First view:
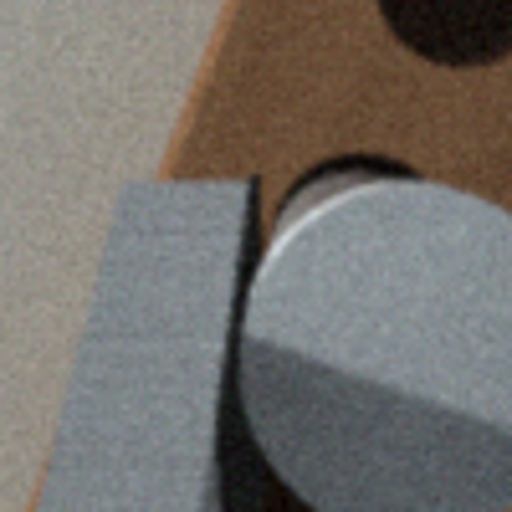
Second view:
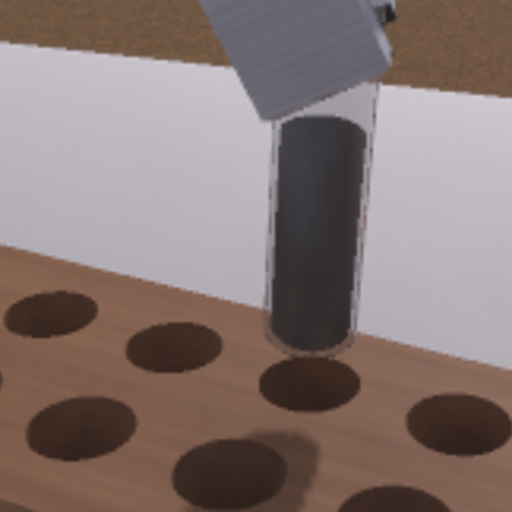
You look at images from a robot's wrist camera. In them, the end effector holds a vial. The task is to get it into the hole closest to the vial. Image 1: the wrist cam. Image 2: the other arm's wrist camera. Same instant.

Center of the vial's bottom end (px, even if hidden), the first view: [356, 259]
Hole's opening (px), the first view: [361, 244]
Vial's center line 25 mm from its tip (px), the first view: [372, 286]
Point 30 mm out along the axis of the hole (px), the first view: [351, 297]
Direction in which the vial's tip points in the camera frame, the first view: [-0.07, 0.06, 1.00]
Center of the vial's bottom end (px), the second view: [309, 334]
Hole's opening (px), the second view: [309, 383]
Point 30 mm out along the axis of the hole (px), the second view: [309, 220]
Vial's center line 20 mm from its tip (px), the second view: [316, 228]
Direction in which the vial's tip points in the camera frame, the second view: [-0.08, 0.87, 0.48]
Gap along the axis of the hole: 9.3 mm
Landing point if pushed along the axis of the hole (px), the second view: [309, 382]
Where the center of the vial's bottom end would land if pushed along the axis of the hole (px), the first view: [359, 244]

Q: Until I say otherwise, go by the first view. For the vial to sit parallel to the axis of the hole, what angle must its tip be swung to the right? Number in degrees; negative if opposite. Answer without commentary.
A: 4

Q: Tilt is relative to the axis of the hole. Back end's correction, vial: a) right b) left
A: b

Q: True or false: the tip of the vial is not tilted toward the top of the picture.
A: True

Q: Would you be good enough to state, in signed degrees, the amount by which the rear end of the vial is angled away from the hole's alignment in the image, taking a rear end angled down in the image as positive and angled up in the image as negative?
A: -3°
